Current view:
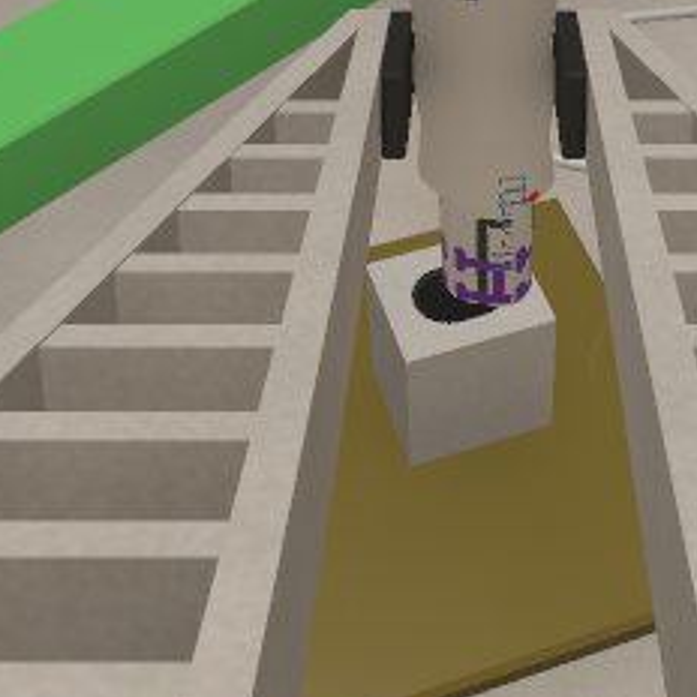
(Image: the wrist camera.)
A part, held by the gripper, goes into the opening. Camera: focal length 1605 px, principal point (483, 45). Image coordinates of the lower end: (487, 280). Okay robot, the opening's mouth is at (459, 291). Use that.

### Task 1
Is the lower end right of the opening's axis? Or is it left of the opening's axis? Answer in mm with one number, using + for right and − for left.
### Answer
3.3
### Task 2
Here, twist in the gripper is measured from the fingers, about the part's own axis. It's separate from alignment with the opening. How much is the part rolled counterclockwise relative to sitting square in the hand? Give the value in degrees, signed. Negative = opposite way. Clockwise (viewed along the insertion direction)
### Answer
-14
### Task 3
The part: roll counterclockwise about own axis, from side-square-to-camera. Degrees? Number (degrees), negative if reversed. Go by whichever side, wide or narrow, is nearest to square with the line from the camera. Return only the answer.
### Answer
-14
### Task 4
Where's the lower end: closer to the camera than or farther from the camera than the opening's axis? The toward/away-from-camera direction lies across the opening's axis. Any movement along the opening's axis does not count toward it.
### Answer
Closer
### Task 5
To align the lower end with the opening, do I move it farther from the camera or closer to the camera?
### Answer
Farther
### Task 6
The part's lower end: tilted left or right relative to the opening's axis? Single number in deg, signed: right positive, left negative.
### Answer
1
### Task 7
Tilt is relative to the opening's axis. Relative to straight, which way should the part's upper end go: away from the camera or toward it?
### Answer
Its upper end should go away from the camera.
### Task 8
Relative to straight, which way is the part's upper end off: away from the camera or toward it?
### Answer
Its upper end is off toward the camera.
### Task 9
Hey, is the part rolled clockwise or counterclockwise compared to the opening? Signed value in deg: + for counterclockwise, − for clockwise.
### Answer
-34
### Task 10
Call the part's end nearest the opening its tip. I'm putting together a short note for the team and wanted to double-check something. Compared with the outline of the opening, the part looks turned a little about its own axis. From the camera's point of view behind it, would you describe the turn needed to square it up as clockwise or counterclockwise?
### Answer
Counterclockwise
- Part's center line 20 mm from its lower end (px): (485, 156)
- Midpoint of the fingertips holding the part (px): (483, 48)
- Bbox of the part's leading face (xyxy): [445, 254, 529, 306]
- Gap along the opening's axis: 14.9 mm
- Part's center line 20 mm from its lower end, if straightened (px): (488, 151)
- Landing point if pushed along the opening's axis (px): (487, 365)
